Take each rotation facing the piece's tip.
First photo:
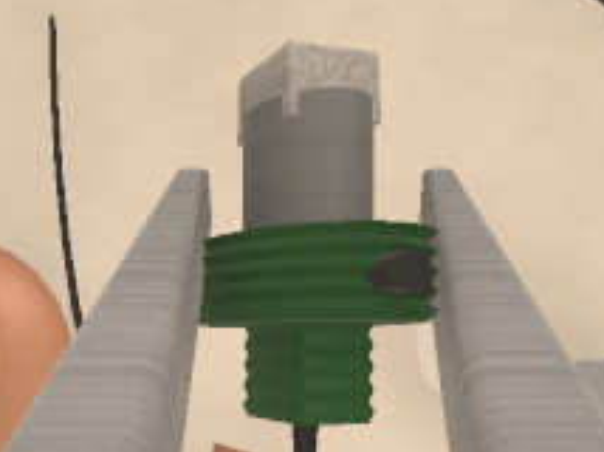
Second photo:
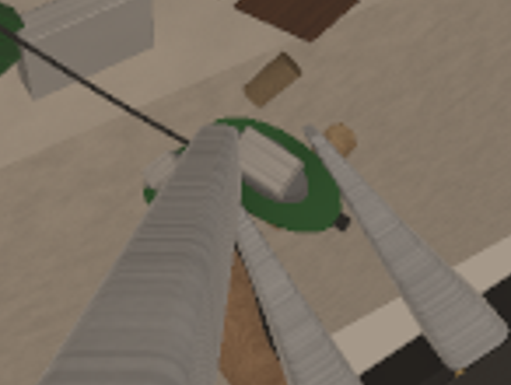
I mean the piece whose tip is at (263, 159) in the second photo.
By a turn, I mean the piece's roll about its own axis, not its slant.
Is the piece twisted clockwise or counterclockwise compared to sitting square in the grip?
counterclockwise
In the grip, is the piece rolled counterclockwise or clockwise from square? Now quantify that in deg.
counterclockwise, 23 degrees
